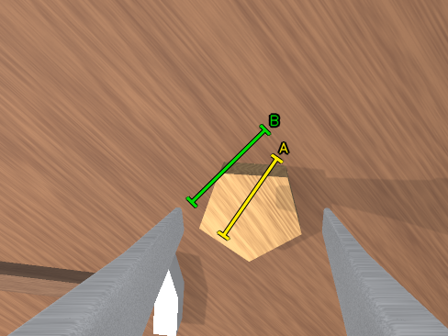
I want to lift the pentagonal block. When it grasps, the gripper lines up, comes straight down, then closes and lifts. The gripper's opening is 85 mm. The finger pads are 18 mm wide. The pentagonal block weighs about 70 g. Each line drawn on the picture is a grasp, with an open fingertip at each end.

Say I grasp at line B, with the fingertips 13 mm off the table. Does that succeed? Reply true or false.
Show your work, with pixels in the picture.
Open fingertips: (191, 202) and (265, 129)
Way in: clear.
The fingers overlap it by 13 mm from their tips.
They only catch its edge, so the first finger pushes it aside.
Answer: false
